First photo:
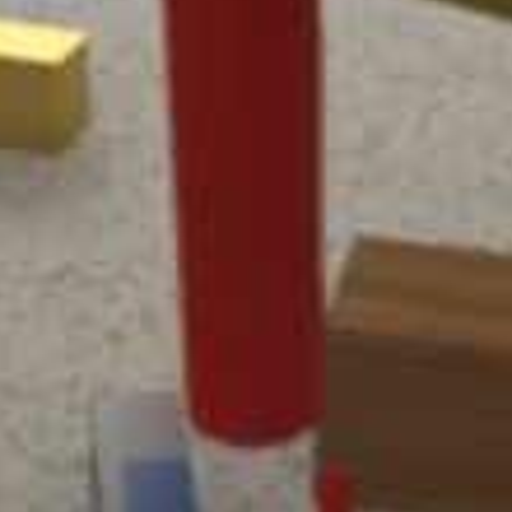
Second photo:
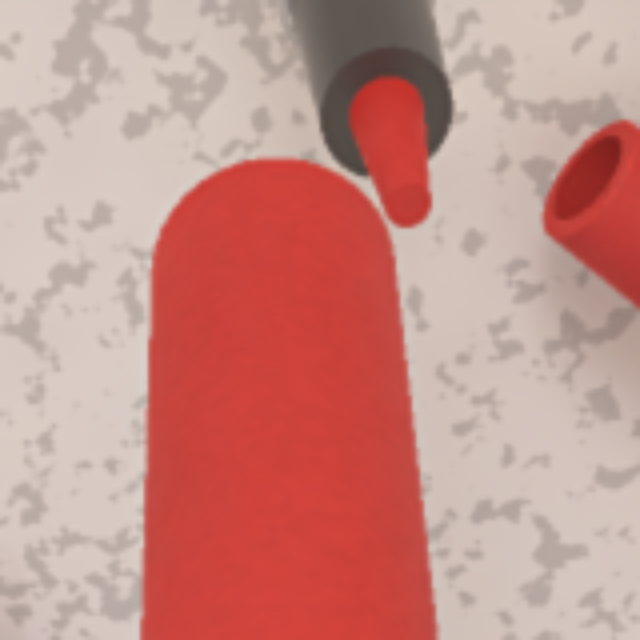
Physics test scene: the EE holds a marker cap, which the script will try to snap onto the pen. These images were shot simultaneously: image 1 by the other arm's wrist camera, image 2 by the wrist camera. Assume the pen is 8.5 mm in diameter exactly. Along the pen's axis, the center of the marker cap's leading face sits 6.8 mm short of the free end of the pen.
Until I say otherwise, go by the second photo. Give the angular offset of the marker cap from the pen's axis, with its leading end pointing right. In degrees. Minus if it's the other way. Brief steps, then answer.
Leading end at (273, 273)
30 mm back along its center line: (288, 634)
If it were straight, that would be at (326, 631)
The difference has a component of 37.7 px left
At about 23.68 px/mm, that's 37.7 / 23.68 = 1.6 mm
Its back end leans asin(1.6 / 30) = 3° that way, so its leading end points right
So: 3

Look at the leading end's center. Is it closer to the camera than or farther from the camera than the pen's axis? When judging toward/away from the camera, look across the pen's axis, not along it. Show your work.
The second photo: leading end at (273, 273), pen at (408, 206)
The first photo: leading end at (256, 408), pen at (338, 469)
Let g be the gap along the axis, d the offset away from the second photo's camera, and s the offset to the right in the second photo
s ≈ -7.5 mm
In the second photo it looks 1.2 mm out along the axis: 0.47 g + 0.88 d + 0.06 s = 1.2
In the first photo it looks 5.0 mm out along the axis: 0.8 g - 0.57 d + 0.19 s = 5.0
Solving: g = 6.8 mm, d = -1.7 mm
So: closer

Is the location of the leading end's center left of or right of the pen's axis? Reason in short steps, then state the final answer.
Leading end at (273, 273), pen at (408, 206)
Gap along the axis ≈ 6.8 mm
Pushed straight on, it lands at (263, 208)
Its miss has a component of 142.7 px left
Scale that way ≈ 18.92 px/mm
Offset = 142.7 / 18.92 = 7.5 mm
So: left
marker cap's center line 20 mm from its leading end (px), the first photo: (249, 213)
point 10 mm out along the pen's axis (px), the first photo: (343, 379)
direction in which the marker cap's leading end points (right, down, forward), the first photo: [-0.03, 0.89, 0.45]
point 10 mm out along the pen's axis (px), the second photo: (431, 302)
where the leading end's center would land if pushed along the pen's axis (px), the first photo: (254, 469)
